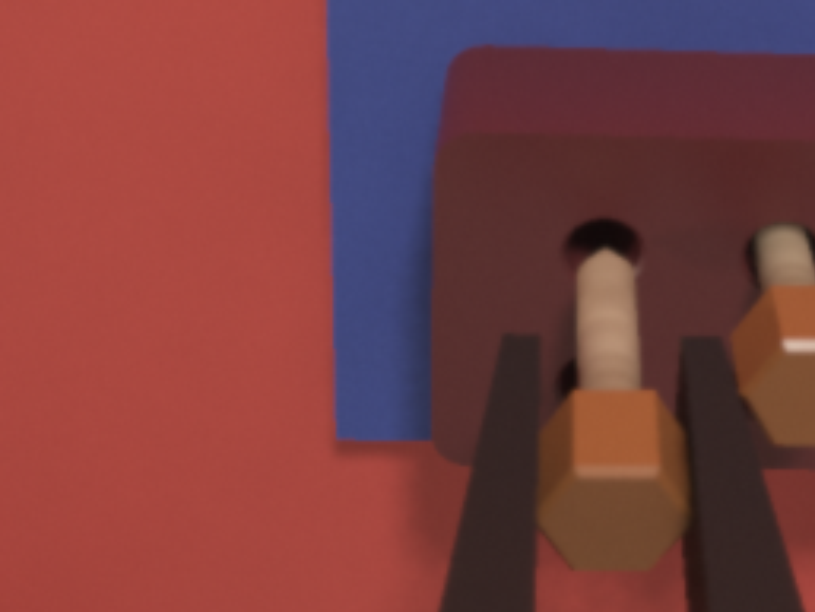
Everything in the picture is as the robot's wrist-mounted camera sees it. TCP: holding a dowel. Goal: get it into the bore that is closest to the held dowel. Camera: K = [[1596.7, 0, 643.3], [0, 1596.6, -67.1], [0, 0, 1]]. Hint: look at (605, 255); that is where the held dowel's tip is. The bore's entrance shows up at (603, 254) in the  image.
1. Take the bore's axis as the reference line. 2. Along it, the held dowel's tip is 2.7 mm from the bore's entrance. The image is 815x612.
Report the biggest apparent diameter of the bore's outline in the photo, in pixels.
76 px

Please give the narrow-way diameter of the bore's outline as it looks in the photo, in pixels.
63 px

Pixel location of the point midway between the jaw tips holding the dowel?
(608, 380)

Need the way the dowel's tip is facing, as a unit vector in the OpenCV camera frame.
[-0.04, -0.46, 0.89]

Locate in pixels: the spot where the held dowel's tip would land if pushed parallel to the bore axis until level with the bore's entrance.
(604, 236)

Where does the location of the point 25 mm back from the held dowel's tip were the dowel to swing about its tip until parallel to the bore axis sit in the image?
(615, 463)

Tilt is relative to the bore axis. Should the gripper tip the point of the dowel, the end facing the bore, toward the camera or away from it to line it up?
Away from it

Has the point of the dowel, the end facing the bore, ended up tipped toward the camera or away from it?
Toward the camera

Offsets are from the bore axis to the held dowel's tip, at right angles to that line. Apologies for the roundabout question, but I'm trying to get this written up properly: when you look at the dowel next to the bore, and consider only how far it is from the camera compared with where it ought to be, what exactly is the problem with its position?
It's too close to the camera

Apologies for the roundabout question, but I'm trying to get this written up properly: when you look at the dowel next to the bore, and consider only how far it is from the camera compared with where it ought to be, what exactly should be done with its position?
Move it farther from the camera
